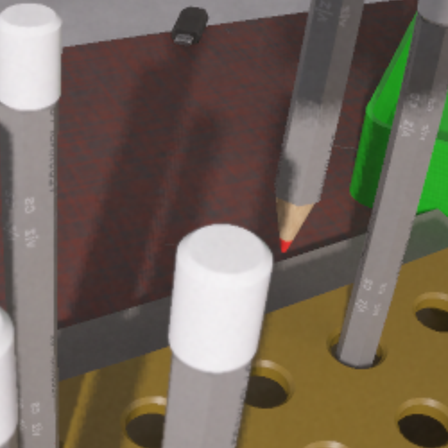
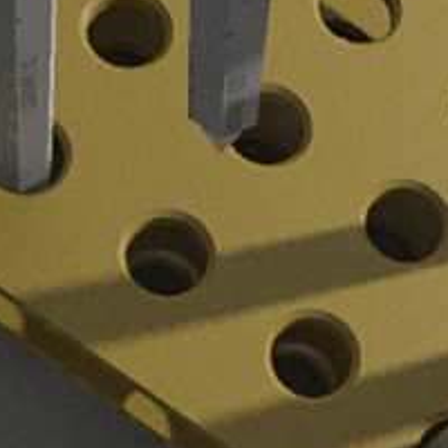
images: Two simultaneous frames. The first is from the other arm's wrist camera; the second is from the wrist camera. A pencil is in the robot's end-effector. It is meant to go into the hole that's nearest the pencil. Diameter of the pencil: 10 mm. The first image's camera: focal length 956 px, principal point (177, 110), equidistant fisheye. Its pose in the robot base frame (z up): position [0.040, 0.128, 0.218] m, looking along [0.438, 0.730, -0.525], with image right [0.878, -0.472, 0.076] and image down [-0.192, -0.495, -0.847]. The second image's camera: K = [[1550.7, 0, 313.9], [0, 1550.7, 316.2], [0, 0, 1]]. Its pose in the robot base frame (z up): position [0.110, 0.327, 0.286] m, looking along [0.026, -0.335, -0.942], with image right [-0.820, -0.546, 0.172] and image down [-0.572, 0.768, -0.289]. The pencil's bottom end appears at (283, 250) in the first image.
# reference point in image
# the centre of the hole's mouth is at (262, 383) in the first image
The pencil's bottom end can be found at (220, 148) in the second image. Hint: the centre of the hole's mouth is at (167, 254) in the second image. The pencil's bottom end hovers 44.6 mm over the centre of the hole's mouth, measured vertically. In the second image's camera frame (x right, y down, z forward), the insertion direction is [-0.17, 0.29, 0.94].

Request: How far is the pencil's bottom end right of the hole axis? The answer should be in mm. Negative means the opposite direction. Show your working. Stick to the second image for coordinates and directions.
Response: Lower end at (220, 148), hole at (167, 254)
Gap along the axis ≈ 44.6 mm
Pushed straight in, it lands at (189, 255)
Its miss has a component of 21.6 px right
Scale that way ≈ 6.18 px/mm
Offset = 21.6 / 6.18 = 3.5 mm
So: 3.5

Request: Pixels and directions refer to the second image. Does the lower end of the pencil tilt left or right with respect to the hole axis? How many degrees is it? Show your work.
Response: Lower end at (220, 148)
30 mm back along its center line: (227, 45)
If it were straight, that would be at (250, 48)
The difference has a component of 22.7 px left
At about 8.57 px/mm, that's 22.7 / 8.57 = 2.6 mm
Its top leans asin(2.6 / 30) = 5° that way, so its lower end points right
So: right, 5°
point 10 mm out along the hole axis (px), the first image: (268, 355)
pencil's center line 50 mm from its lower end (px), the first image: (331, 28)
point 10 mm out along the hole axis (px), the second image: (172, 233)
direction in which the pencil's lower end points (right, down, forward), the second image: [-0.08, 0.30, 0.95]
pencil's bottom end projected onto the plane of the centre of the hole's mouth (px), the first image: (255, 393)

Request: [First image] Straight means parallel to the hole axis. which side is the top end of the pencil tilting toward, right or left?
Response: right
